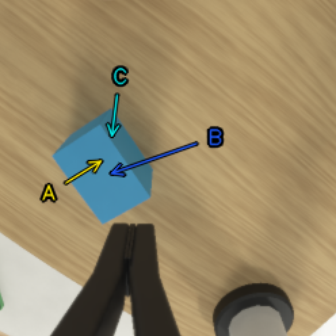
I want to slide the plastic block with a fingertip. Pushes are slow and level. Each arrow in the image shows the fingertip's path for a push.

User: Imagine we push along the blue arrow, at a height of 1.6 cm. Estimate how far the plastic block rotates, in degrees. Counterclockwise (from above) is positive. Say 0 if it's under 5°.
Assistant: -48

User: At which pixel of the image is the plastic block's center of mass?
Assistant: (106, 163)

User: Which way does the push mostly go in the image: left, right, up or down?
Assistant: left

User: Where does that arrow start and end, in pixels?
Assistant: From (196, 143) to (111, 173)
